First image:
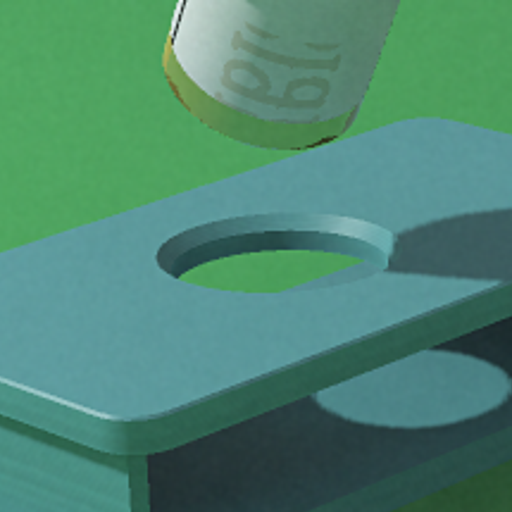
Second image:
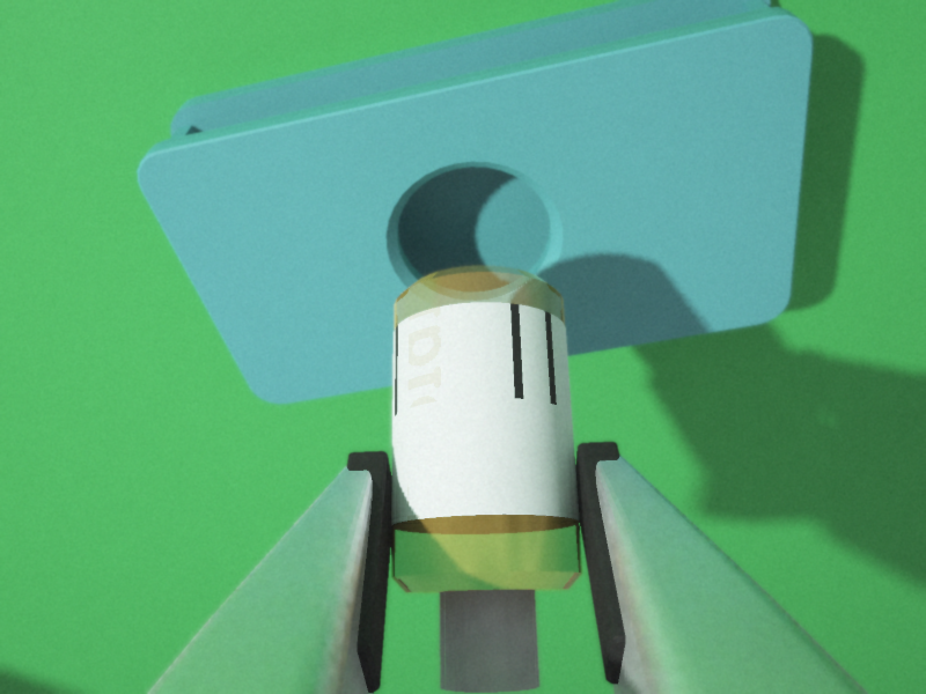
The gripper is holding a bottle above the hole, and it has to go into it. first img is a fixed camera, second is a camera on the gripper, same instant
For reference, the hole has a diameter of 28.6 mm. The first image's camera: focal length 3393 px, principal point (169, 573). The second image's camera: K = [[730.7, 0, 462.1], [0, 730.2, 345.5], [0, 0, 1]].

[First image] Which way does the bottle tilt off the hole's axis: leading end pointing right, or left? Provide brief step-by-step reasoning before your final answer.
Leading end at (258, 88)
10 mm back along its center line: (278, 31)
If it were straight, that would be at (255, 12)
The difference has a component of 21.5 px right
At about 7.84 px/mm, that's 21.5 / 7.84 = 2.7 mm
Its tail end leans asin(2.7 / 10) = 16° that way, so its leading end points left
So: left

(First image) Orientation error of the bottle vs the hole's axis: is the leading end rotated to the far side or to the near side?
far side

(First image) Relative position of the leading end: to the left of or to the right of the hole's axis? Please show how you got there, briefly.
Leading end at (258, 88), hole at (278, 251)
Gap along the axis ≈ 21.3 mm
Pushed straight in, it lands at (265, 244)
Its miss has a component of 13.4 px left
Scale that way ≈ 7.61 px/mm
Offset = 13.4 / 7.61 = 1.8 mm
So: left

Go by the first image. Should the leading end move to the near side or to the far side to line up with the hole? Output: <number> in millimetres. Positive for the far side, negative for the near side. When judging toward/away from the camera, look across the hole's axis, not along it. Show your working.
The first image: leading end at (258, 88), hole at (278, 251)
The second image: leading end at (478, 296), hole at (474, 243)
Let g be the gap along the axis, d the offset away from the first image's camera, and s the offset to the right in the first image
s ≈ -1.8 mm
In the first image it looks 21.1 mm out along the axis: 0.95 g + 0.32 d = 21.1
In the second image it looks 8.3 mm out along the axis: 0.53 g - 0.7 d + 0.48 s = 8.3
Solving: g = 21.2 mm, d = 3.0 mm
So: -3.0
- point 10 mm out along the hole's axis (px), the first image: (276, 178)
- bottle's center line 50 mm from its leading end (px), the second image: (488, 637)
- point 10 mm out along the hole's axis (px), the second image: (475, 274)
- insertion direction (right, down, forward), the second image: [-0.01, -0.64, 0.77]
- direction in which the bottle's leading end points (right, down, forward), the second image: [-0.02, -0.94, 0.34]
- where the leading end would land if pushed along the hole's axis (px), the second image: (474, 227)
